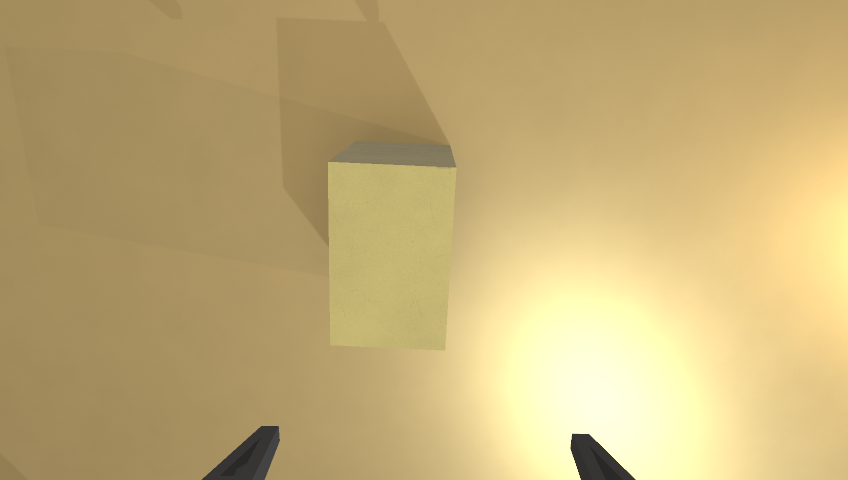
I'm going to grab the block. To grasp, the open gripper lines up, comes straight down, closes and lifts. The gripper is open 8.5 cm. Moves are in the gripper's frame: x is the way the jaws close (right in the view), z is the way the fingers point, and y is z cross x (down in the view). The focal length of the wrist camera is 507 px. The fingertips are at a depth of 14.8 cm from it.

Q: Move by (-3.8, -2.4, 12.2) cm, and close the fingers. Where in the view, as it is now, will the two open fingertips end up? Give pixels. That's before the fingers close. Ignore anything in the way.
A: (270, 234) and (438, 237)

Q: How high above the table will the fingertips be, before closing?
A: 4.0 cm

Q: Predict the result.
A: A finger hits the block on the way in.

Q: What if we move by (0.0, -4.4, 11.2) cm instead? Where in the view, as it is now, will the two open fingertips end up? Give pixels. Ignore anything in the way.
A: (340, 201) and (519, 205)

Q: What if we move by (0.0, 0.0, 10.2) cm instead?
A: (339, 294) and (516, 298)

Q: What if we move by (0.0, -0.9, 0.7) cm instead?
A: (284, 392) and (567, 399)
